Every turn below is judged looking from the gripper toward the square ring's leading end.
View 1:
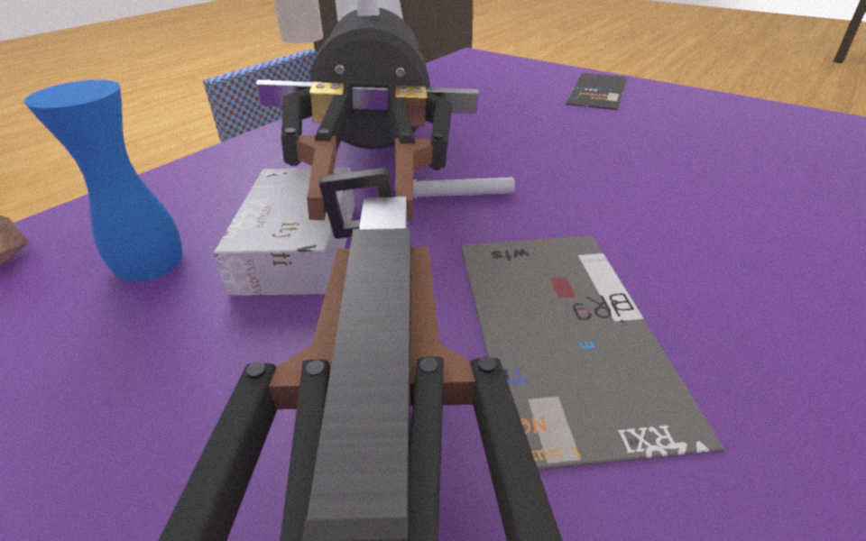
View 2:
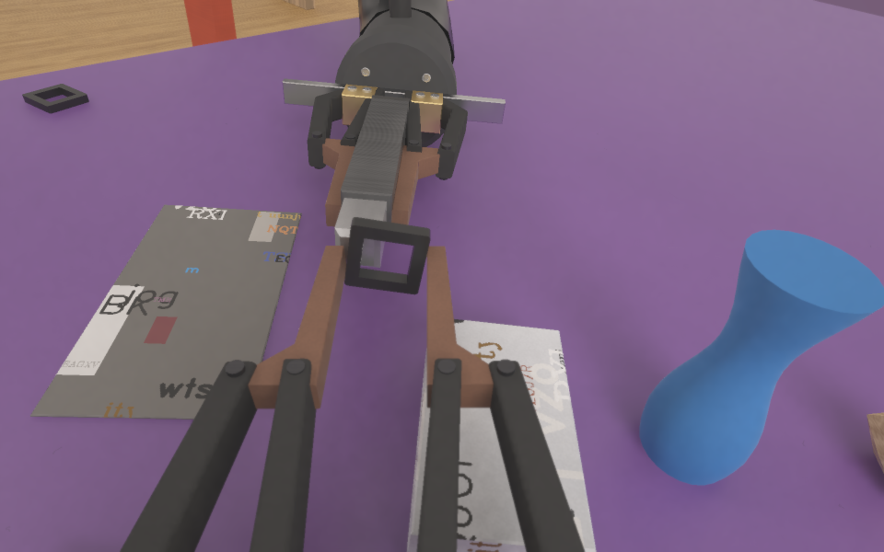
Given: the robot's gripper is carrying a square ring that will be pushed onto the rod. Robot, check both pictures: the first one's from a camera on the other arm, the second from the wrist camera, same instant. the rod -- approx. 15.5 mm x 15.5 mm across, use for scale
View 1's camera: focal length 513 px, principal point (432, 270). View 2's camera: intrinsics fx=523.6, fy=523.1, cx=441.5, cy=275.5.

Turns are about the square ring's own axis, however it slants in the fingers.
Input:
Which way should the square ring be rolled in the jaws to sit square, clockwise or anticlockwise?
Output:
Anticlockwise
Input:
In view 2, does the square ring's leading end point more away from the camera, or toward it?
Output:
Away
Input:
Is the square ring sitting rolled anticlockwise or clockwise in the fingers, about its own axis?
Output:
Clockwise
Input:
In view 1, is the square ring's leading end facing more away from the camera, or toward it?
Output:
Toward
